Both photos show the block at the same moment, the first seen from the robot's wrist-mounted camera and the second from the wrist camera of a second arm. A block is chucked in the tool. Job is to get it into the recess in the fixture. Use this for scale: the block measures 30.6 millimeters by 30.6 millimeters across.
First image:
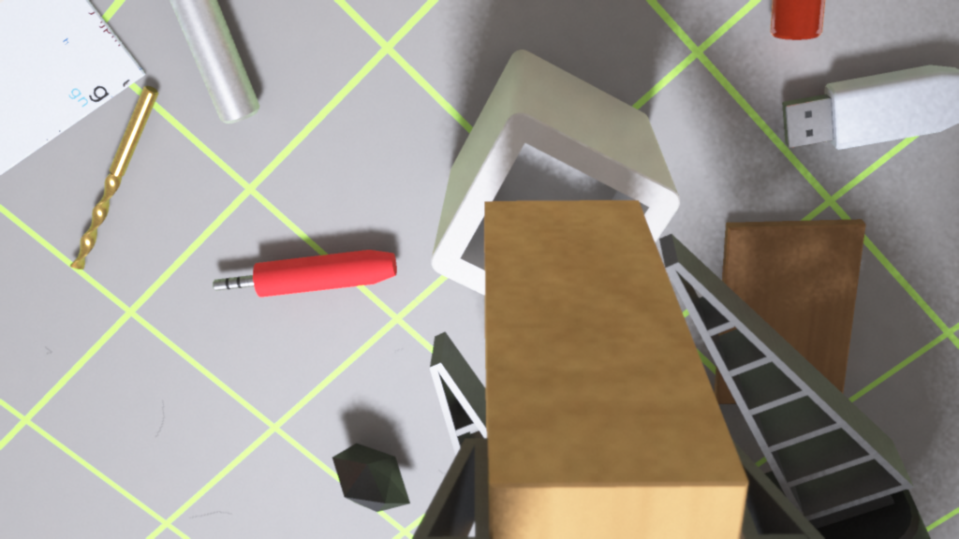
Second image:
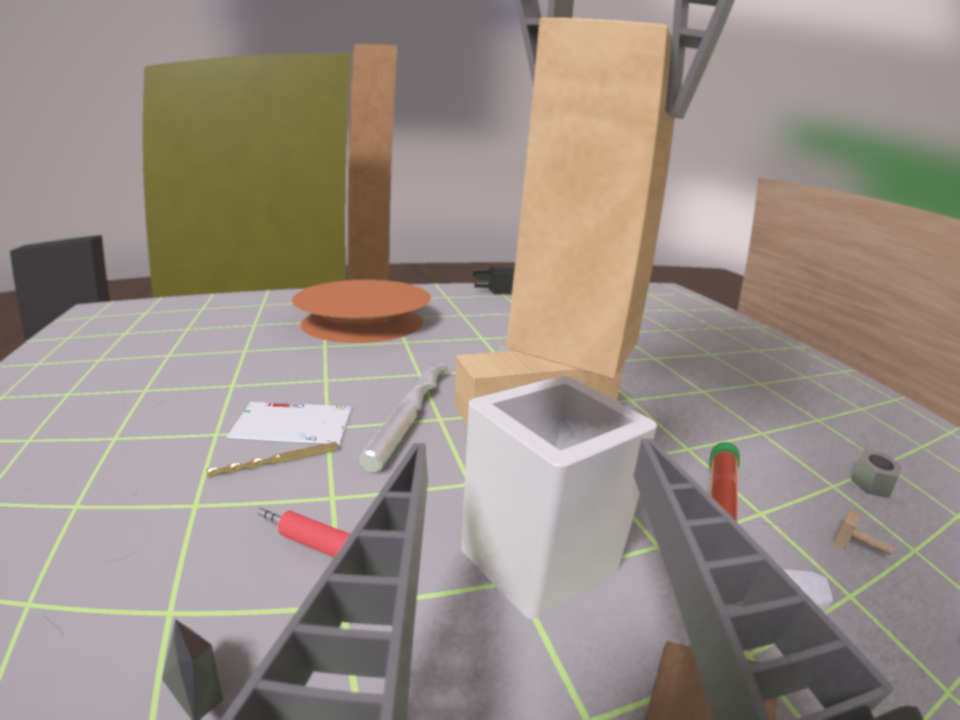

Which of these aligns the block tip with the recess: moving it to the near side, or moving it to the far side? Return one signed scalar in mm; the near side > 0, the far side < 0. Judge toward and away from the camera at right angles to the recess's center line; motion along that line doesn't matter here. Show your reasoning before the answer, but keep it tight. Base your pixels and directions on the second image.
The second image: tip at (575, 346), recess at (563, 412)
The first image: tip at (558, 268), recess at (553, 233)
Let g be the gap along the axis, d the offset away from the second image's camera, and s the offset to the right in the second image
s ≈ 1.0 mm
In the second image it looks 19.5 mm out along the axis: 0.89 g + 0.45 d = 19.5
In the first image it looks 7.3 mm out along the axis: 0.39 g - 0.9 d - 0.17 s = 7.3
Solving: g = 21.4 mm, d = 1.0 mm
So: +1.0

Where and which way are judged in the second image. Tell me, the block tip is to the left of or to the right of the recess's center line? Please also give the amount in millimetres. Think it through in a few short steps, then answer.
Tip at (575, 346), recess at (563, 412)
Gap along the axis ≈ 21.4 mm
Pushed straight in, it lands at (566, 411)
Its miss has a component of 3.2 px right
Scale that way ≈ 3.28 px/mm
Offset = 3.2 / 3.28 = 1.0 mm
So: 1.0 mm right

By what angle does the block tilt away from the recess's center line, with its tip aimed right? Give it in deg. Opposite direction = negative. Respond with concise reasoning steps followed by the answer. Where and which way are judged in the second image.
Tip at (575, 346)
50 mm back along its center line: (602, 171)
If it were straight, that would be at (594, 169)
The difference has a component of 7.5 px right
At about 3.77 px/mm, that's 7.5 / 3.77 = 2.0 mm
Its tail end leans asin(2.0 / 50) = 2° that way, so its tip points left
So: -2

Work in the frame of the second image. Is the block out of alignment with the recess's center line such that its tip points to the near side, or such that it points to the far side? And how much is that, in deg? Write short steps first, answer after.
If it were straight, the block would be seen about 71° from end-on
It's seen about 68° from end-on
Its tail end leans 71 - 68 = 3° to the near side, so its tip points to the far side
So: 3 degrees to the far side

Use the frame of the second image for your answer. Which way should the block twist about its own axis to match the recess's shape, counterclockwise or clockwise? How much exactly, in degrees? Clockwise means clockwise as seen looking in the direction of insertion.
28 degrees clockwise

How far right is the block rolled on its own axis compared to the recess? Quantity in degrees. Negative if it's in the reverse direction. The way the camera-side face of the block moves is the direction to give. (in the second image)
+28
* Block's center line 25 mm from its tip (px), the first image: (569, 330)
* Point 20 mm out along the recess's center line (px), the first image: (555, 271)
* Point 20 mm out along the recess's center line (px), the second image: (571, 351)
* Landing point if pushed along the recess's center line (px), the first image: (556, 228)

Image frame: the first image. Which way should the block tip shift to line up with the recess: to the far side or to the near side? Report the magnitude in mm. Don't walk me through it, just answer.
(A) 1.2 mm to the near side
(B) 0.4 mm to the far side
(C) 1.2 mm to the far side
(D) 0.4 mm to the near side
C

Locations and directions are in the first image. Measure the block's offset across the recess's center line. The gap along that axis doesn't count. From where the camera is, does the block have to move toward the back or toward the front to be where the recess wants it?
back
